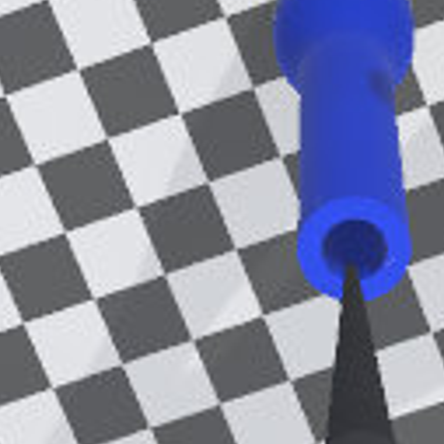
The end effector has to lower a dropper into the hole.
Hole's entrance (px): x=354, y=249
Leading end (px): x=351, y=268
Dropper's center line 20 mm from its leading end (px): x=354, y=333
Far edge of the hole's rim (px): x=355, y=280
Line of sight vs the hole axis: 22 degrees
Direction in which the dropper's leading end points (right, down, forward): [-0.01, -0.21, 0.98]
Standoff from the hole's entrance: 2 mm
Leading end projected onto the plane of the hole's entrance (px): x=350, y=261
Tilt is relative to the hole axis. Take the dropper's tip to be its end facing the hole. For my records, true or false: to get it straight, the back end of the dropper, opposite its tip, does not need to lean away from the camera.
False
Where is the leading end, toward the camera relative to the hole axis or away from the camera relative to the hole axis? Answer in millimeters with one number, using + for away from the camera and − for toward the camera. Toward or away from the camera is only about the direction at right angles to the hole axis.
1
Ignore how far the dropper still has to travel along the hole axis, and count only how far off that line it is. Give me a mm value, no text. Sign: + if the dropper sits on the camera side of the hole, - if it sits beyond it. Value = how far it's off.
-1
